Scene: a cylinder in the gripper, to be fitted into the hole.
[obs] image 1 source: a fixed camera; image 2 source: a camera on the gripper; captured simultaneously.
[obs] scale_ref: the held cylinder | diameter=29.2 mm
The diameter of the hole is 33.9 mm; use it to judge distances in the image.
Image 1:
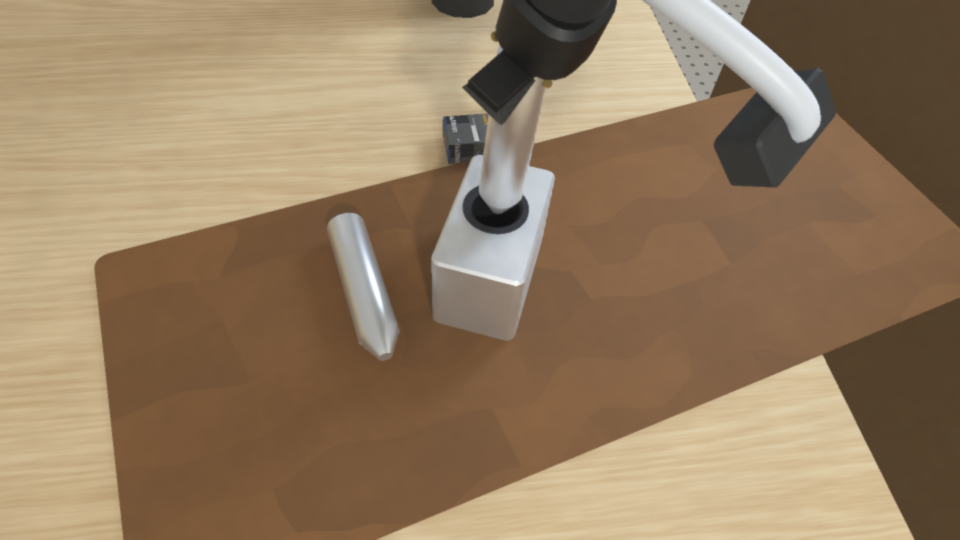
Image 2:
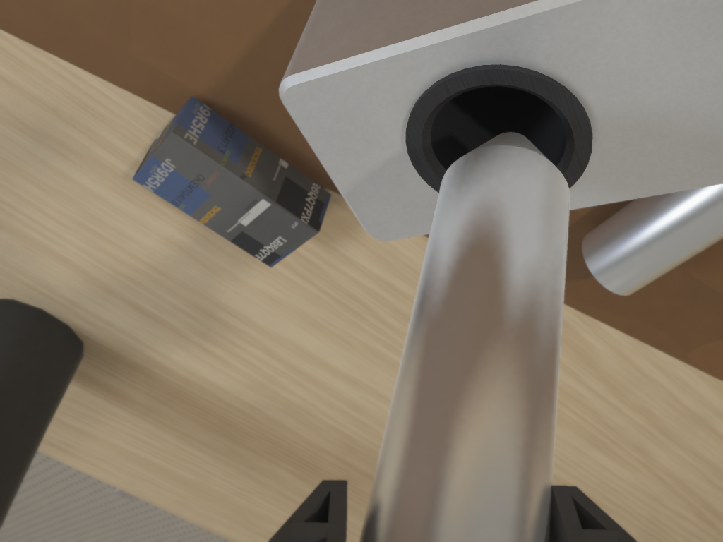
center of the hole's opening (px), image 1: (496, 206)
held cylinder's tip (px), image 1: (497, 208)
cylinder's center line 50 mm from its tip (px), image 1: (507, 154)
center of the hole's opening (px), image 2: (496, 146)
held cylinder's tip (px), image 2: (510, 148)
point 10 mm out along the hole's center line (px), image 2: (492, 173)
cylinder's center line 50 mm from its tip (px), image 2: (487, 306)
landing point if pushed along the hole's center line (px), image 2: (512, 135)
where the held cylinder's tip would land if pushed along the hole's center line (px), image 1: (497, 212)

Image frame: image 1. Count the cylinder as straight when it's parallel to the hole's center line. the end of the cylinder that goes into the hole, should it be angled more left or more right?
right

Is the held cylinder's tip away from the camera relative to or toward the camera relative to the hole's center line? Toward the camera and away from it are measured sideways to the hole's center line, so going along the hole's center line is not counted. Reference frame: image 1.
toward
